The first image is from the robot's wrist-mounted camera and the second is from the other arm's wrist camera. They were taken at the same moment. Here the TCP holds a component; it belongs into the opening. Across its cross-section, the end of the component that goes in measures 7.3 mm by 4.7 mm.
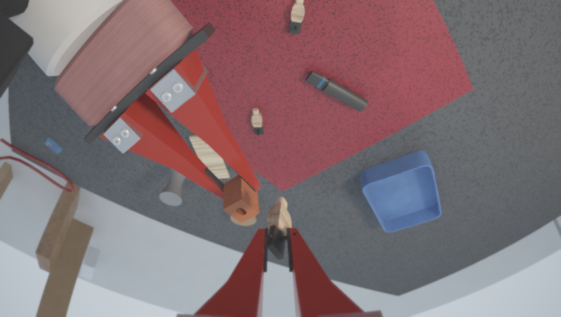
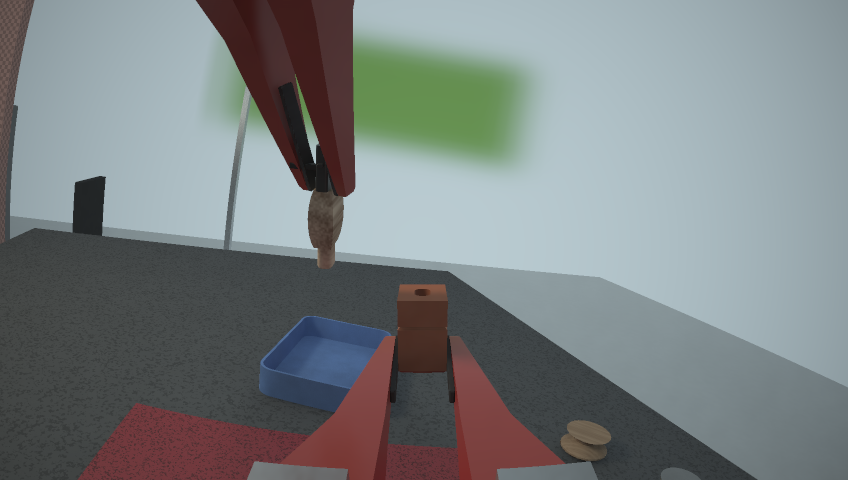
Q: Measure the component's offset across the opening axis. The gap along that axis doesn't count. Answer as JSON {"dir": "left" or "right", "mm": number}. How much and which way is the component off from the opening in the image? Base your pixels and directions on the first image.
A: {"dir": "right", "mm": 24.7}
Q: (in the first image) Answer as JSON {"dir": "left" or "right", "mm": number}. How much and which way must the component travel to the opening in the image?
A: {"dir": "left", "mm": 24.7}
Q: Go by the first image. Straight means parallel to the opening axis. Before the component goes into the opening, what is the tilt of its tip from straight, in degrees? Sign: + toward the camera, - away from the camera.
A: -8°
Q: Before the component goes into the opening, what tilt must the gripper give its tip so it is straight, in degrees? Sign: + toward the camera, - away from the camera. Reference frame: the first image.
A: +8°
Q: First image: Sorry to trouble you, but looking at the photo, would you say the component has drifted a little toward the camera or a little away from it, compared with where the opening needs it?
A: toward
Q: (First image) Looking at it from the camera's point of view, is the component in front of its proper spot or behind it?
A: front
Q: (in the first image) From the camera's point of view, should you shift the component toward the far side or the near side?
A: The far side
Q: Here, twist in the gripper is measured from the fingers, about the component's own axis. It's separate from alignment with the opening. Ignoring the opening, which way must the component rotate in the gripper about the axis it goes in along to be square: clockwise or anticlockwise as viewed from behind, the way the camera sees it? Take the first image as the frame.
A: clockwise
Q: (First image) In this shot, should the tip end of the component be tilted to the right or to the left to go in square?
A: It should be tilted to the left.
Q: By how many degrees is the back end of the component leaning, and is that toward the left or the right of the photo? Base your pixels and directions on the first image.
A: 11°, toward the left.
